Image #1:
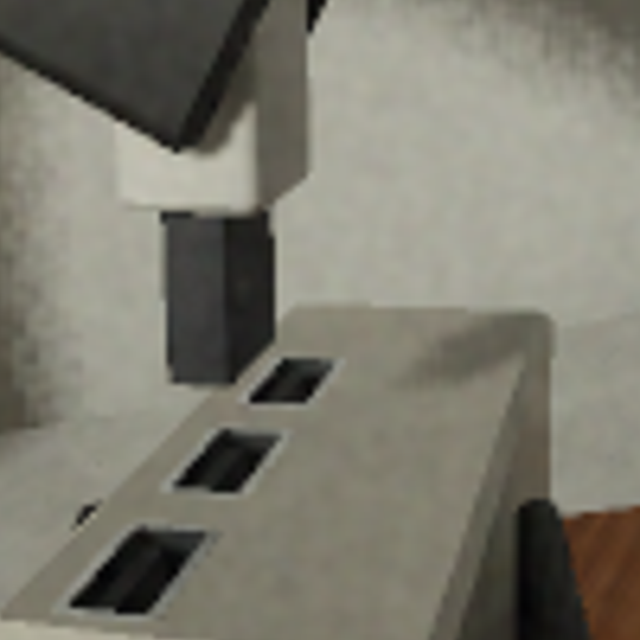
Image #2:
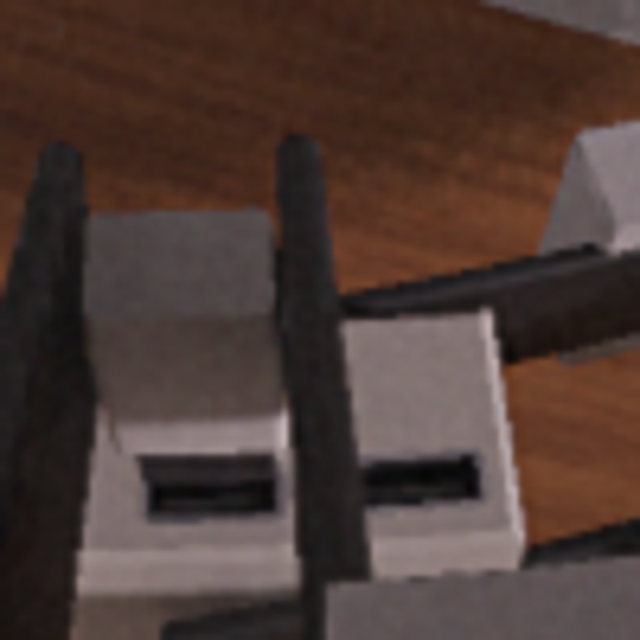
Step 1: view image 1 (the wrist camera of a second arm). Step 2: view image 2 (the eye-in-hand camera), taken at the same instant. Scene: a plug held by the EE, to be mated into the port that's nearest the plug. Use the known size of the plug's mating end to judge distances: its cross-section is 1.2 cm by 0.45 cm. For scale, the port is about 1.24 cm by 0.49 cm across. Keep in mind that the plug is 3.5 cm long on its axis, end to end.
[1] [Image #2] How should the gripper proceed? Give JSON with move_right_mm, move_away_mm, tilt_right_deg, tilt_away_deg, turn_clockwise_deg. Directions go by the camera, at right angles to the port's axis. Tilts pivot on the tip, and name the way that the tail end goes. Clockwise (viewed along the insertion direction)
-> {"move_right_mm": 0.0, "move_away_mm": 0.0, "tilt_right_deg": 0, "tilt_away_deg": 0, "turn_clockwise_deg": 0}
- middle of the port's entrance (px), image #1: (229, 460)
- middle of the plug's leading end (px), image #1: (225, 361)
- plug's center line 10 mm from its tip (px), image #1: (220, 221)
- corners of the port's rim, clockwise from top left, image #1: (221, 429), (283, 433), (238, 494), (169, 488)
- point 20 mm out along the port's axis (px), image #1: (218, 184)
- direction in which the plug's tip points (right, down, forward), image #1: [0.01, 1.00, 0.10]
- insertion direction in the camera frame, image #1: [0.01, 1.00, 0.10]
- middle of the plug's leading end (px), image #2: (208, 461)
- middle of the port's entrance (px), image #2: (213, 492)
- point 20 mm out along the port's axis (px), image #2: (198, 402)
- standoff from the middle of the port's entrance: 7 mm
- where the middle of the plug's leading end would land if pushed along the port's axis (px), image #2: (213, 492)
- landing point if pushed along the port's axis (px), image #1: (229, 460)
